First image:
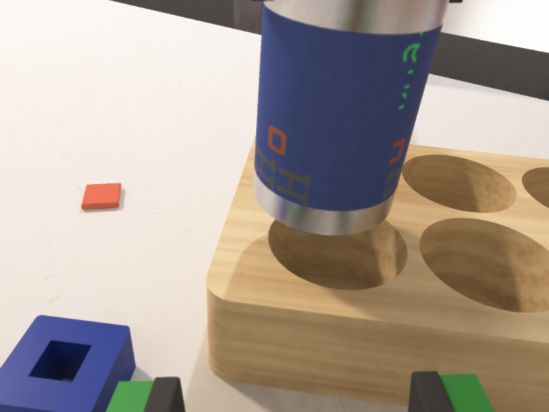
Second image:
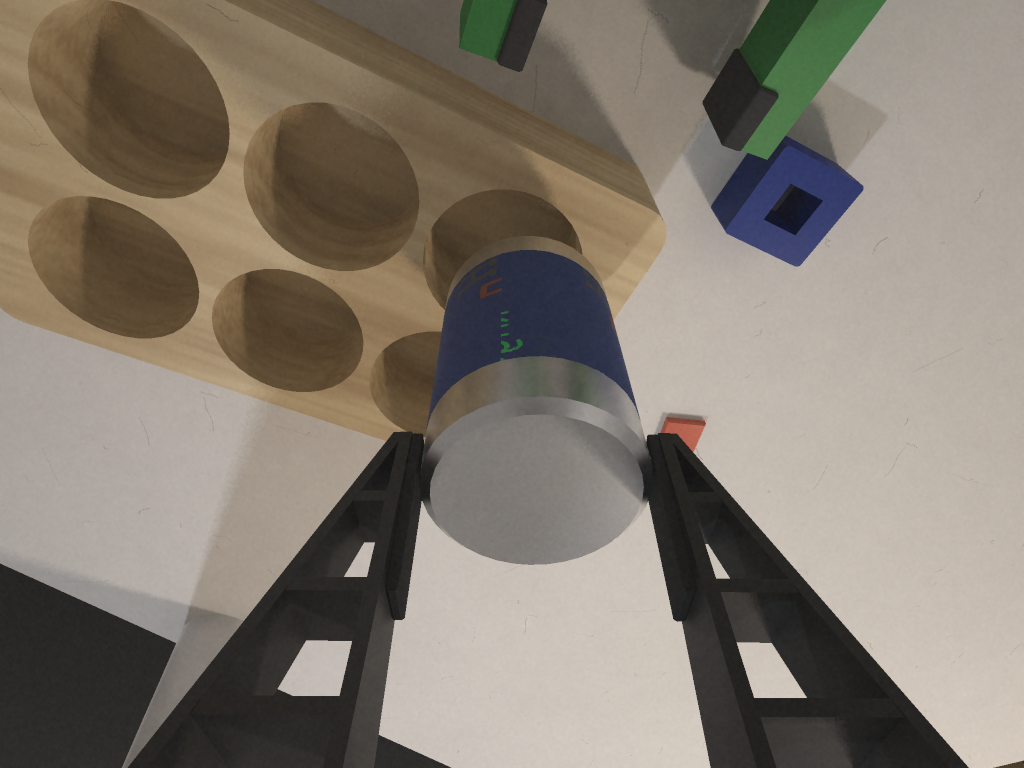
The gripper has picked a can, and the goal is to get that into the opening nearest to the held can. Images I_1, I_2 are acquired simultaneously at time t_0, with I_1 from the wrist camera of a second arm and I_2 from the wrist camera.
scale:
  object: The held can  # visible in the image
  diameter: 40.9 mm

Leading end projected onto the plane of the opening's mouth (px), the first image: (315, 236)
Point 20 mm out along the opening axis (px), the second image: (502, 305)
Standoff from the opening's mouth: 15.4 mm
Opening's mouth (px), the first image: (337, 240)
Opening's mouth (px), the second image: (503, 267)
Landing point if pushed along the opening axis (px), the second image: (525, 278)
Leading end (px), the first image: (321, 196)

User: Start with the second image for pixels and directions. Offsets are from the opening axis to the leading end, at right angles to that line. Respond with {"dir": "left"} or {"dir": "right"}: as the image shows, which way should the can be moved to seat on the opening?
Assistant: {"dir": "left"}

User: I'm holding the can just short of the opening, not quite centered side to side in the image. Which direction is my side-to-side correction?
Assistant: Leftward.

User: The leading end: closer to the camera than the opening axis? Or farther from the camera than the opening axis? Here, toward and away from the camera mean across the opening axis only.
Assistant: Farther

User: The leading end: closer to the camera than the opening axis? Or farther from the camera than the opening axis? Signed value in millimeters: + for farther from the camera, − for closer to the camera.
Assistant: 3.5
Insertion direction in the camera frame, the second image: [0.00, -0.62, 0.78]
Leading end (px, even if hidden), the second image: (526, 307)

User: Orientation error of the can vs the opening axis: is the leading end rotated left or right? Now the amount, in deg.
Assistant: 0°

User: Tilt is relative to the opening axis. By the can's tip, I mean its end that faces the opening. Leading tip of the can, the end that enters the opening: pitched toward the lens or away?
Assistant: Away

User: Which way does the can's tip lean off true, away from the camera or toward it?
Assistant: Away
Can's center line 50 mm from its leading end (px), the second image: (533, 434)
